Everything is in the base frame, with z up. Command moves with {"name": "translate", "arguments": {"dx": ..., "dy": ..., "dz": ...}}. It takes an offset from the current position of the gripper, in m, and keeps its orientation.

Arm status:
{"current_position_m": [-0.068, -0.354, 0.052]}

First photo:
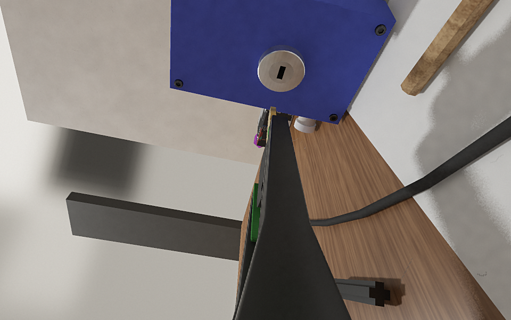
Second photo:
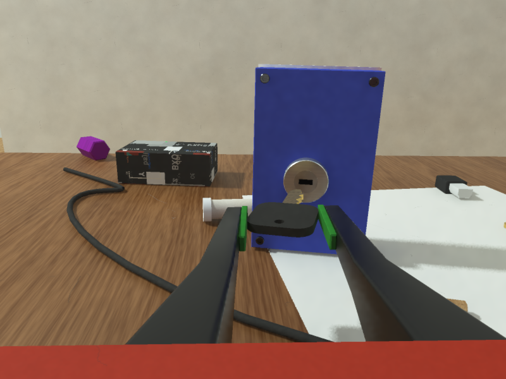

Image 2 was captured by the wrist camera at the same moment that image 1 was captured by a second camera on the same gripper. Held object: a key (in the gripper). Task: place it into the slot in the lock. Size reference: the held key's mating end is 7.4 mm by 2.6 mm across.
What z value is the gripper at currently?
0.052 m

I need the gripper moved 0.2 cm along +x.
{"name": "translate", "arguments": {"dx": 0.002, "dy": 0.000, "dz": 0.000}}
